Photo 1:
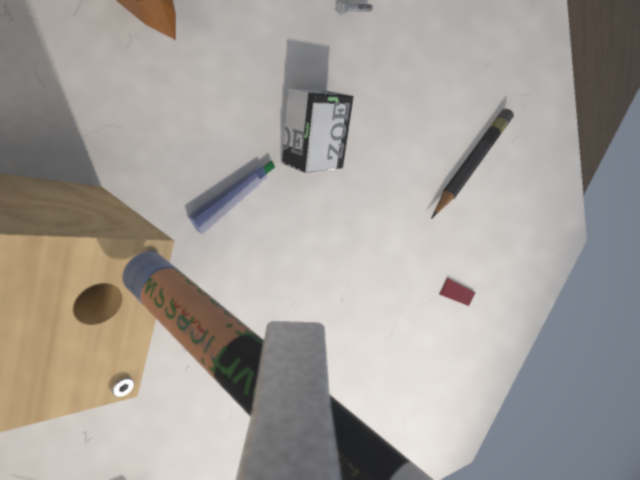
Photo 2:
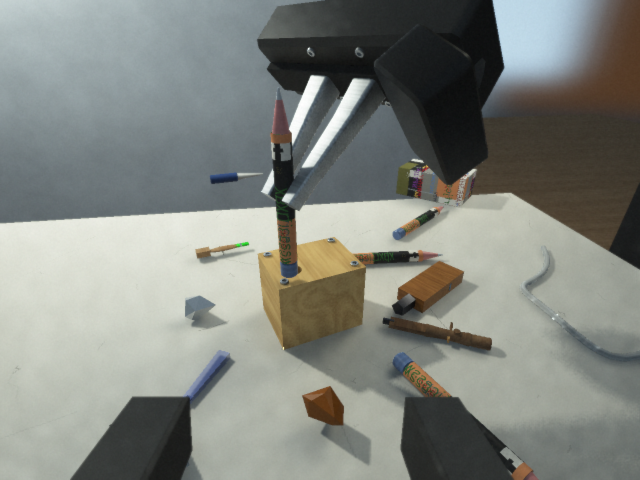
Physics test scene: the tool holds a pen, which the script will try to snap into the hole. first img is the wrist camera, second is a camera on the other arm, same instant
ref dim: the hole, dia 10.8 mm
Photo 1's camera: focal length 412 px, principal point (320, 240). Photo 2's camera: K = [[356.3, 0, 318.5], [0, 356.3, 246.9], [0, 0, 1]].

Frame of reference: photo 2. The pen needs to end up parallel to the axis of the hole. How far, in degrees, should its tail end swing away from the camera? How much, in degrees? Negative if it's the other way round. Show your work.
If it were straight, the pen would be seen about 56° from end-on
It's seen about 56° from end-on
Its tail end leans 56 - 56 = 0°
Answer: 0
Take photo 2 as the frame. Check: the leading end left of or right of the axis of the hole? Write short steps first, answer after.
Leading end at (289, 274), hole at (293, 270)
Gap along the axis ≈ 4.9 mm
Pushed straight in, it lands at (289, 280)
Its miss has a component of 4.2 px left
Scale that way ≈ 1.6 px/mm
Offset = 4.2 / 1.6 = 2.6 mm
Answer: left
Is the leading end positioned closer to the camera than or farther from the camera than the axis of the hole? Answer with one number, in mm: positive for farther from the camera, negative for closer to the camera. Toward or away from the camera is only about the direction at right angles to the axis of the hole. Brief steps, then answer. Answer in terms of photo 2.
Photo 2: leading end at (289, 274), hole at (293, 270)
Photo 1: leading end at (143, 270), hole at (98, 304)
Let g be the gap along the axis, d the offset away from photo 2's camera, and s the offset to the right in photo 2
s ≈ -2.6 mm
In photo 2 it looks -2.4 mm out along the axis: 0.84 g + 0.55 d = -2.4
In photo 1 it looks 11.5 mm across the axis (right is positive): -0.84 d - 0.54 s = 11.5
Solving: g = 5.0 mm, d = -12.0 mm
Answer: -12.0
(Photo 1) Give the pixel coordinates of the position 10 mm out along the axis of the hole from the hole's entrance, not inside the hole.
(115, 325)
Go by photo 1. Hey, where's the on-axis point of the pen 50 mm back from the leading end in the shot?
(284, 400)
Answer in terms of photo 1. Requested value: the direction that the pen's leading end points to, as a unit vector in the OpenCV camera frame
[-0.70, -0.36, 0.61]
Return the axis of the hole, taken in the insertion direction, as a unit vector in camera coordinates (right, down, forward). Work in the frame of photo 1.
[-0.70, -0.36, 0.61]
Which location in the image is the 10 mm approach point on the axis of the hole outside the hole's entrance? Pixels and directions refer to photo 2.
(292, 256)
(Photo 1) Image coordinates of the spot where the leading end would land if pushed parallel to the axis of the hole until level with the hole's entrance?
(134, 262)
